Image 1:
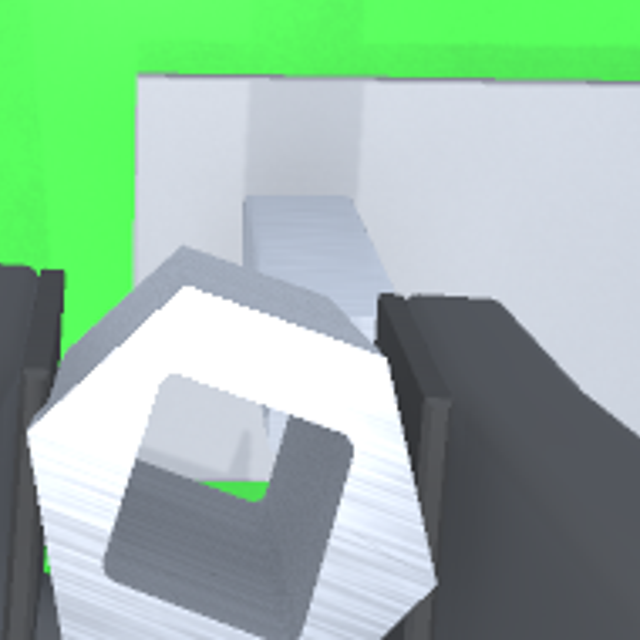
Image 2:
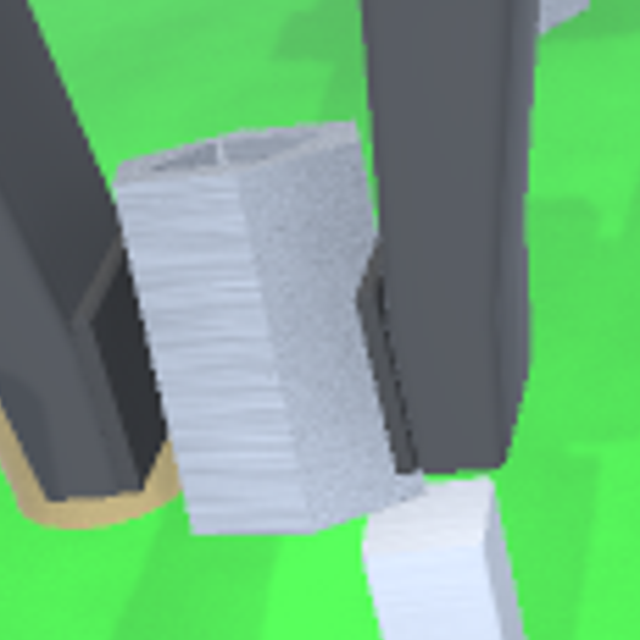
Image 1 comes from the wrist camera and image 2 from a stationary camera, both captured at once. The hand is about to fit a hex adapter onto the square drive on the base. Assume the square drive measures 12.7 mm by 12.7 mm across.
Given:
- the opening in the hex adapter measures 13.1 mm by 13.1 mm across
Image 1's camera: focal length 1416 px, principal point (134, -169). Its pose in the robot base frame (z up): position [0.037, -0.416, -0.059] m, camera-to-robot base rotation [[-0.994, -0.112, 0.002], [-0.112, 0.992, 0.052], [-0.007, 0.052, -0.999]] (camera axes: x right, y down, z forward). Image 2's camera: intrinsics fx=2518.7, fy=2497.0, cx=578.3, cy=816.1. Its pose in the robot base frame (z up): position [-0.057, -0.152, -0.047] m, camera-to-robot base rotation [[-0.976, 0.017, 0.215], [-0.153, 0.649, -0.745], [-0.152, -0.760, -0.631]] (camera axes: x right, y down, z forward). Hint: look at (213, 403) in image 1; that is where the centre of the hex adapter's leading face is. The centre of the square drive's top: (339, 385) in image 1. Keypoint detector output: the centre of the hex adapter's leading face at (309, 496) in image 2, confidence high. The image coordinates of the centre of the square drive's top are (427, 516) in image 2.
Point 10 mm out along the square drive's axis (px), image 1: (356, 438)
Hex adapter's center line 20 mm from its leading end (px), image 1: (221, 453)
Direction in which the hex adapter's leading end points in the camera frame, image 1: [0.03, 0.21, 0.98]
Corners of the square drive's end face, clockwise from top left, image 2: (374, 488), (493, 476), (483, 544), (359, 556)
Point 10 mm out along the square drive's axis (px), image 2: (408, 433)
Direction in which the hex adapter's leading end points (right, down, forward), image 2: [0.16, 0.90, 0.41]
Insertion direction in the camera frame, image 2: [0.15, 0.76, 0.63]
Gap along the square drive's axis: 4 mm
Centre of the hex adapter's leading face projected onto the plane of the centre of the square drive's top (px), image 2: (317, 527)
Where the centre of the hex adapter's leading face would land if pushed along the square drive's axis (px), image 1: (211, 383)
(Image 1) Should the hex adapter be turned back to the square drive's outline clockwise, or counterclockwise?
counterclockwise
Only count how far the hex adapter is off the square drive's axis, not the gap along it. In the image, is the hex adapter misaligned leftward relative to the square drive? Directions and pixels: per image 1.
Yes
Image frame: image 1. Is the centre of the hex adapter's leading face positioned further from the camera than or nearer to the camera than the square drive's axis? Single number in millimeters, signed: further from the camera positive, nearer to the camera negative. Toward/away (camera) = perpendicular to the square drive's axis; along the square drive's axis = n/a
-2
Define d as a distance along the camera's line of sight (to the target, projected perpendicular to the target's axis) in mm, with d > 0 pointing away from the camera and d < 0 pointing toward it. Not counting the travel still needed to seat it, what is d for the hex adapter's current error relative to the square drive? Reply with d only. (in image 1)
-2
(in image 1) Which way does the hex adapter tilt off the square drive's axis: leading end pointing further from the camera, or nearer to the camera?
Further
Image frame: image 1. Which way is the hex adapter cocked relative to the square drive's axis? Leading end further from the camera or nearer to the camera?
Further
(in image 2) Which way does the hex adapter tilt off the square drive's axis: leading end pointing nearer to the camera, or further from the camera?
Nearer
